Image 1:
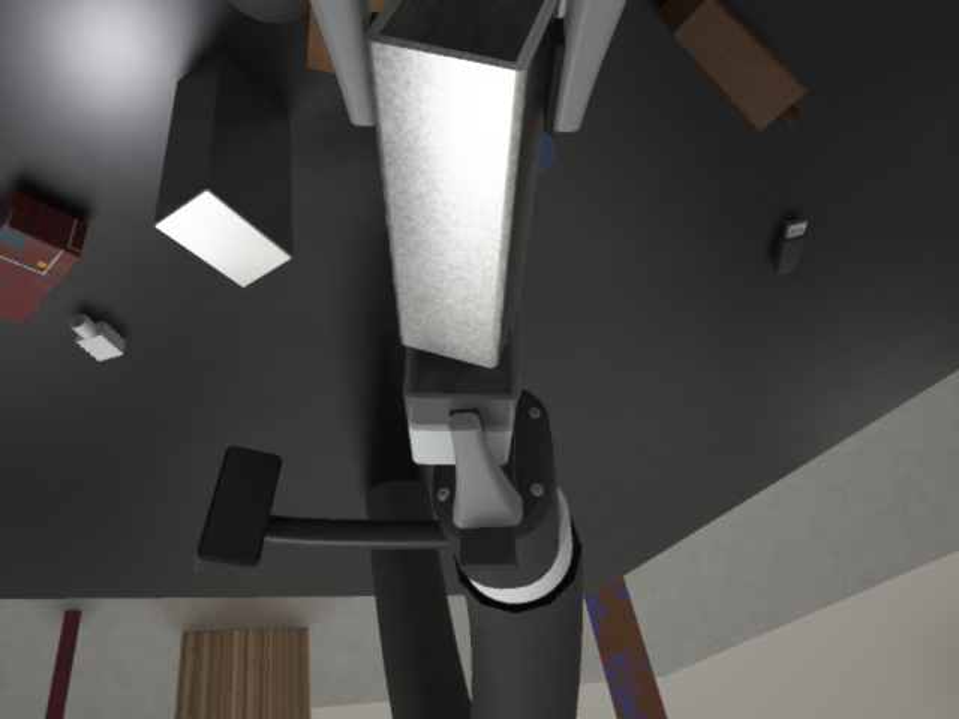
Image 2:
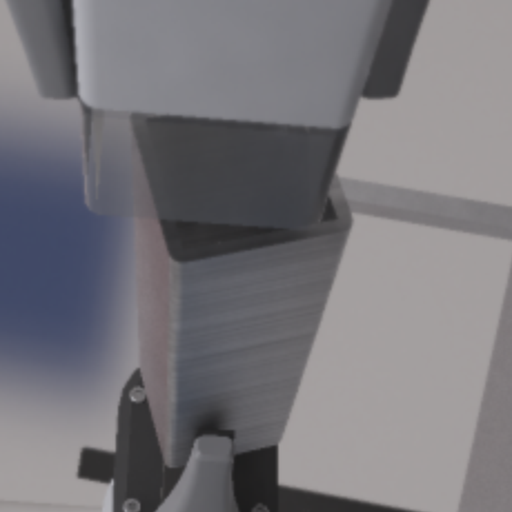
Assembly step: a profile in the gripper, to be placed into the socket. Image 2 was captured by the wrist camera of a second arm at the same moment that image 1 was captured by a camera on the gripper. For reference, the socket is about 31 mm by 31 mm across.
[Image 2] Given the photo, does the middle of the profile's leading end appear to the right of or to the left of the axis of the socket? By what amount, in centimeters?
Right, 0.61 cm

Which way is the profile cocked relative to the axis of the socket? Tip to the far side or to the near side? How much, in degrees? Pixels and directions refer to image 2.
0°

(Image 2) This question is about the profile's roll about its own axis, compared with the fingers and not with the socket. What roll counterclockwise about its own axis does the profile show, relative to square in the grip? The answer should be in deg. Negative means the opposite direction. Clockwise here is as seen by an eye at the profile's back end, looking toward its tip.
-16

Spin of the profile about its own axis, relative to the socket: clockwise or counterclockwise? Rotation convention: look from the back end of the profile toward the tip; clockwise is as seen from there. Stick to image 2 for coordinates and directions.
Clockwise

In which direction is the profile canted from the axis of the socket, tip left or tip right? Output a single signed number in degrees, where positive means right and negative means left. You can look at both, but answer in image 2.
-2

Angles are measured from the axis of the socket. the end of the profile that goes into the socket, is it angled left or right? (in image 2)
left

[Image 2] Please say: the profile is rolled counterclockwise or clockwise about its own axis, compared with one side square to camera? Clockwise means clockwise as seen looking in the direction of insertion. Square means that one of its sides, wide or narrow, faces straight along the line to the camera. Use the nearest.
Clockwise

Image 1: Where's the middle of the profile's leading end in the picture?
(461, 317)

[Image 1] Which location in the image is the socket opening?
(462, 350)

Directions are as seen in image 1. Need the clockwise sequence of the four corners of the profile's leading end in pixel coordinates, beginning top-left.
(431, 269), (522, 292), (495, 369), (397, 343)

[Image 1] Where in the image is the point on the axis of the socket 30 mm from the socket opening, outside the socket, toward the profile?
(462, 291)

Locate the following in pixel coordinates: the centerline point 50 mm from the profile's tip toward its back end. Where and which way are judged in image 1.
(464, 191)

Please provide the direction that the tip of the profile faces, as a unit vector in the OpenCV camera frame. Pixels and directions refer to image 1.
[-0.03, 0.55, 0.84]

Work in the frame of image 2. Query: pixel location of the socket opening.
(207, 125)

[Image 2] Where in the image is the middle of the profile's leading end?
(240, 168)

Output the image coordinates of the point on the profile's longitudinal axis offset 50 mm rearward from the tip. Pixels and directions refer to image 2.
(221, 317)

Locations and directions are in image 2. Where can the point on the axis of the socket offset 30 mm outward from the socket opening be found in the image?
(193, 236)

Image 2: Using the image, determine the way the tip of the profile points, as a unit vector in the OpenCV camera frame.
[0.07, -0.35, -0.94]

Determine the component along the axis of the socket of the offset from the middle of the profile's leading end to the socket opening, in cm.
0.91 cm

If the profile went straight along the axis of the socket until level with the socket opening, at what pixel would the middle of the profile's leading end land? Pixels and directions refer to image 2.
(247, 130)

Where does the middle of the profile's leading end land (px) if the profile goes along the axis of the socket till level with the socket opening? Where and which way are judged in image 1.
(461, 333)

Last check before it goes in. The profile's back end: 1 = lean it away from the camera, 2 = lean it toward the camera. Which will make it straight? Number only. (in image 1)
2

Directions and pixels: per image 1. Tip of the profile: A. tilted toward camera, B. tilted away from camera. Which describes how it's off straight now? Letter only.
A
